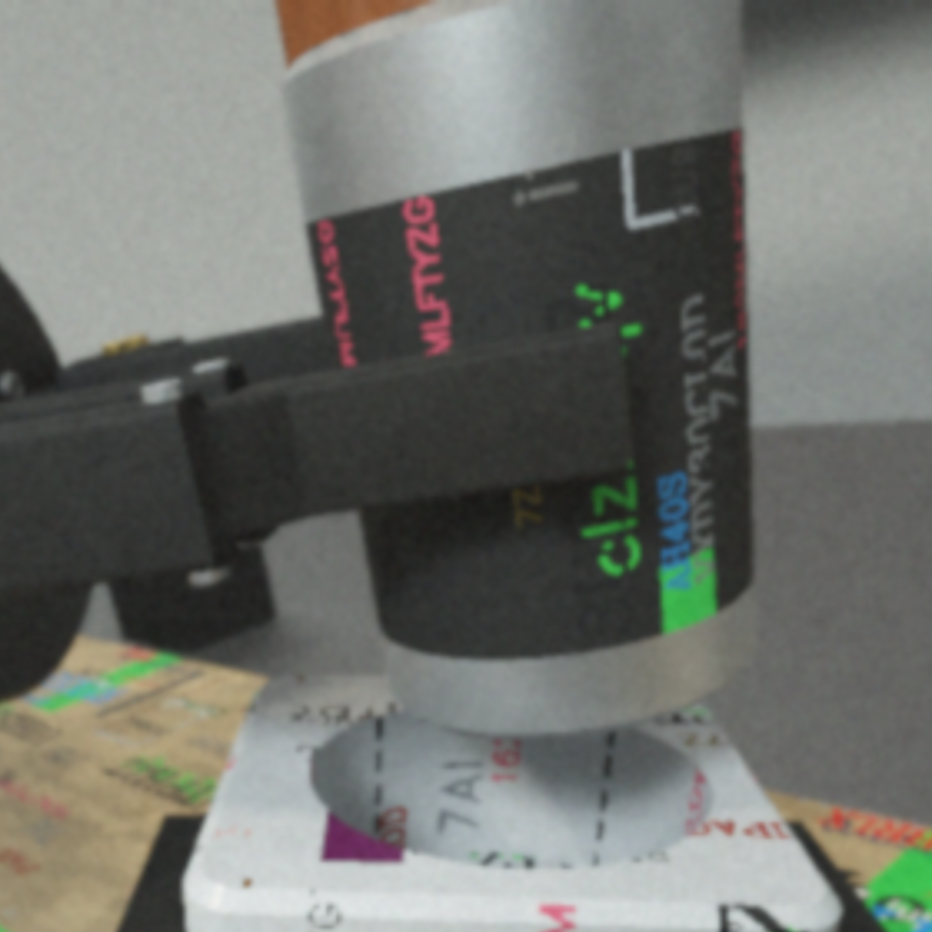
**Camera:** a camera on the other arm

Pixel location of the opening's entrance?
(507, 772)
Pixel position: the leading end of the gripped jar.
(567, 668)
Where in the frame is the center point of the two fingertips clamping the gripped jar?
(637, 354)
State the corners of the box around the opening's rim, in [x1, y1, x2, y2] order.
[309, 702, 712, 869]
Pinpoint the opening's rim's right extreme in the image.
(712, 789)
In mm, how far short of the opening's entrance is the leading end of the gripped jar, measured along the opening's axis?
14.1 mm
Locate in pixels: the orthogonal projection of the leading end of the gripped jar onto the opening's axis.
(513, 687)
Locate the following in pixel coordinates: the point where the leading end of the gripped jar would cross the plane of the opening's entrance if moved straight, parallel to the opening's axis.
(559, 749)
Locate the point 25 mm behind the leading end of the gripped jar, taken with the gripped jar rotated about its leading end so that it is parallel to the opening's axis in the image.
(583, 508)
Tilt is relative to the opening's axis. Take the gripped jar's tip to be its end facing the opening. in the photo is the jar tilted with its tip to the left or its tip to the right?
right
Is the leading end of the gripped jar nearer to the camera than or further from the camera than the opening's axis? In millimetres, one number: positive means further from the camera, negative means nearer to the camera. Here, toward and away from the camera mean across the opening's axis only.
+11.0
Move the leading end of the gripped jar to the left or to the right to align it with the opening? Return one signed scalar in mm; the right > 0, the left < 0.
-7.9
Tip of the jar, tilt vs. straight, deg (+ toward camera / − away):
-3°
